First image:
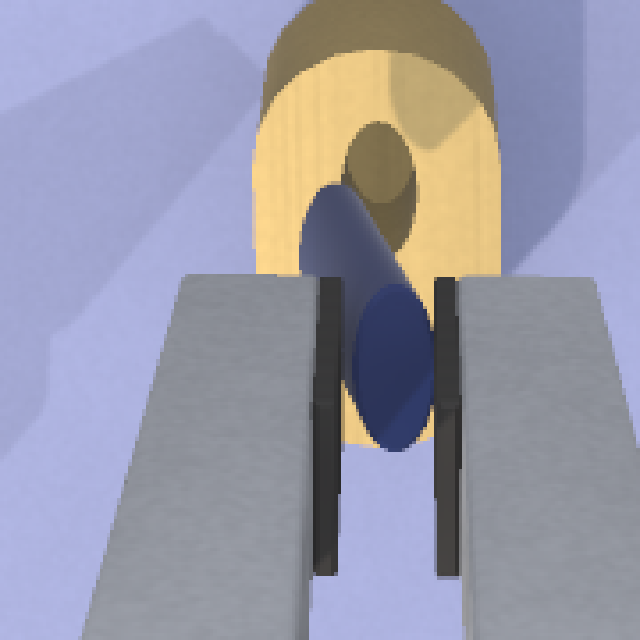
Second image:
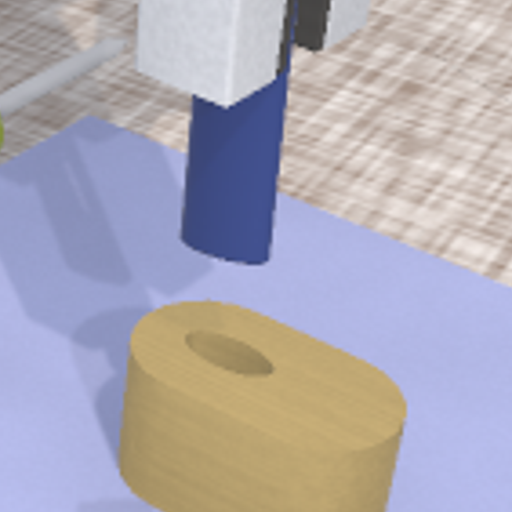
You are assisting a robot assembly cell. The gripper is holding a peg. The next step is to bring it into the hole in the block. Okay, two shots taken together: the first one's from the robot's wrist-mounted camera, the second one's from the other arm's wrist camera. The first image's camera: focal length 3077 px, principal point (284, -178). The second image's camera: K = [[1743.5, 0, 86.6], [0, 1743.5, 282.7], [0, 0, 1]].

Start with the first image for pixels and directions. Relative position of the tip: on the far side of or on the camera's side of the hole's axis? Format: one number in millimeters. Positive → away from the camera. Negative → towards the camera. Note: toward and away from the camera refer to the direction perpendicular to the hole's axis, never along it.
0

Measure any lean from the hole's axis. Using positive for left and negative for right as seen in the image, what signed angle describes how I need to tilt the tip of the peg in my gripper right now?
-8°

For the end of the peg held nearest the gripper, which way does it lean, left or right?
right

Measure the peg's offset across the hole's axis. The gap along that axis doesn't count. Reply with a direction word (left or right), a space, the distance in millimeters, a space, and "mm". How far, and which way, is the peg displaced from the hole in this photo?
left 3 mm

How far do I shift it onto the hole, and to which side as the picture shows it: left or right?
3 mm to the right

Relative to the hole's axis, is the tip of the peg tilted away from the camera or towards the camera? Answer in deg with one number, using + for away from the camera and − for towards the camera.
8

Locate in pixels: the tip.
(335, 255)

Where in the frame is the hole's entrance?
(379, 190)

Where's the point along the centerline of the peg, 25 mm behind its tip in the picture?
(393, 364)

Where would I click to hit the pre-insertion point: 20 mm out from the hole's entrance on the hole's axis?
(377, 303)

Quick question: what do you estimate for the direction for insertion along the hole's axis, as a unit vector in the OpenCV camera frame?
[0.04, -0.24, 0.97]

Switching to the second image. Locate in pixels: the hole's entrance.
(228, 353)

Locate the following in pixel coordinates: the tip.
(224, 251)

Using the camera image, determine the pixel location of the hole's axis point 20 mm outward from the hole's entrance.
(252, 183)

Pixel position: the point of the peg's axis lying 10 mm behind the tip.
(233, 152)

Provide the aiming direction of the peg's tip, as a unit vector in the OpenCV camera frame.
[-0.06, 0.93, 0.37]

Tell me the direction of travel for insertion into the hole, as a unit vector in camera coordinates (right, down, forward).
[-0.07, 0.83, 0.55]

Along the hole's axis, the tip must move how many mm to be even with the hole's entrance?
13 mm

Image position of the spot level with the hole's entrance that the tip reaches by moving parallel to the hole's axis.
(209, 362)

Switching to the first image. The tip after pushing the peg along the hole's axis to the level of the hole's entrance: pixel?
(339, 183)
